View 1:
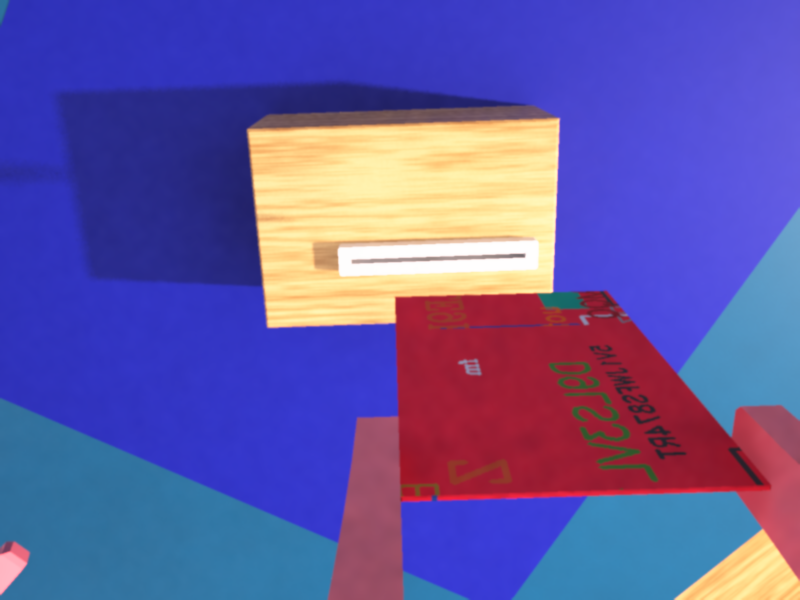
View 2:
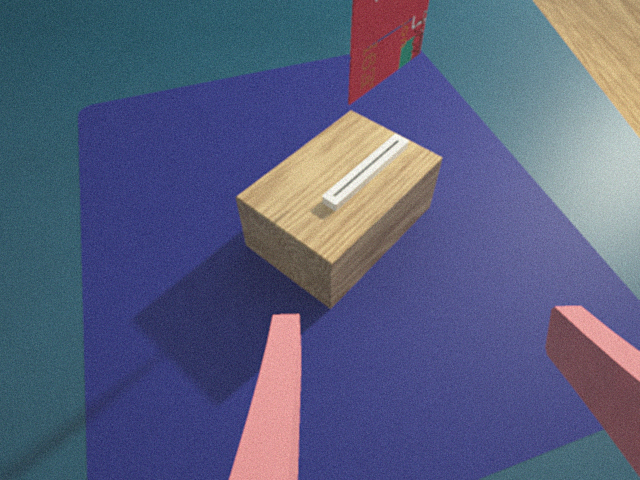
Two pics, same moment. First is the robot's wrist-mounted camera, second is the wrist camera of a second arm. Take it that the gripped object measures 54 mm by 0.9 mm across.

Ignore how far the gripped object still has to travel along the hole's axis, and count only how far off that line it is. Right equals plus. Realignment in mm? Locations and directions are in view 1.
-13.4 mm
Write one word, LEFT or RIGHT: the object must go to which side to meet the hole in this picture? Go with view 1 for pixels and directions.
LEFT
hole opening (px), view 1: [438, 258]
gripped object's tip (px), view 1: [500, 295]
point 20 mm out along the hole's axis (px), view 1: [443, 278]
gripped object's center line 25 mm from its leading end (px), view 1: [517, 332]
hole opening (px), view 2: [367, 167]
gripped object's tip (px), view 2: [386, 77]
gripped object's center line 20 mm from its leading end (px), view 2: [390, 36]
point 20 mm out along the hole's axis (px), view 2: [370, 136]
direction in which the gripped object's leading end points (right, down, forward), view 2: [0.01, 0.61, 0.79]
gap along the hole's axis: 44.5 mm
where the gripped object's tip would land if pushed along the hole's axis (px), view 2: [377, 151]
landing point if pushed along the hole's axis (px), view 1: [480, 246]
